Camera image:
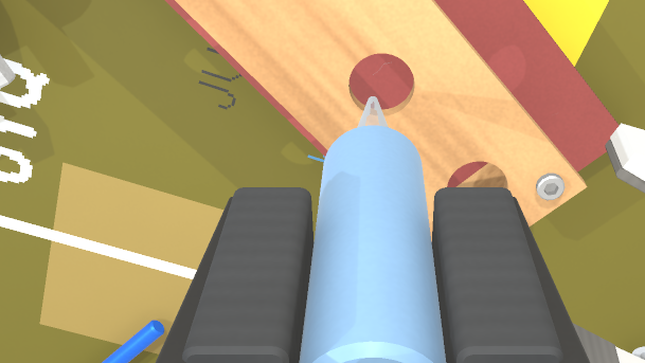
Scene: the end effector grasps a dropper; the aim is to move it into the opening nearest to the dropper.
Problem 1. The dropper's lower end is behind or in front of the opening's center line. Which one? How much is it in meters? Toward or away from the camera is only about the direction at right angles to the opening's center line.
In front, 0.001 m

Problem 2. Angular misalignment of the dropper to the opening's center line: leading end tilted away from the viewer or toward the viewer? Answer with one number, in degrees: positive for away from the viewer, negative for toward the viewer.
0

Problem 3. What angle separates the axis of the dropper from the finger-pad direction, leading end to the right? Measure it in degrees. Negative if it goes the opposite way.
0

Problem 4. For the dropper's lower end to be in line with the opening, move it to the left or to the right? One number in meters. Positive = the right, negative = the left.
0.002

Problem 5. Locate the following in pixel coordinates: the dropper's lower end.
(372, 100)

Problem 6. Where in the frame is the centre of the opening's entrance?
(381, 85)

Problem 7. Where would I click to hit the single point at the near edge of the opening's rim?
(381, 53)

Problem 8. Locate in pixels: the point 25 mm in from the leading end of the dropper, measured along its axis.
(372, 164)

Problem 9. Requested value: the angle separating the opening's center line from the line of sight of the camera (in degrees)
21°

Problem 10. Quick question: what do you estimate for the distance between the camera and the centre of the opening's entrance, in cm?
14.3 cm

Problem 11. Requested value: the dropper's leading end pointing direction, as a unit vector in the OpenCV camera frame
[0.00, -0.54, 0.84]

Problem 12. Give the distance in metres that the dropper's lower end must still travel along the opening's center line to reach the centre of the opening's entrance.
0.009 m

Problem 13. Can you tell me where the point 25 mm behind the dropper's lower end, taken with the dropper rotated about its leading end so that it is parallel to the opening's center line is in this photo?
(372, 164)

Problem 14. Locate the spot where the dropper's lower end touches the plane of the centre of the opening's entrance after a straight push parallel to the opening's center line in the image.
(372, 82)

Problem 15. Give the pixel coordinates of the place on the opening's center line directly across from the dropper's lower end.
(382, 103)
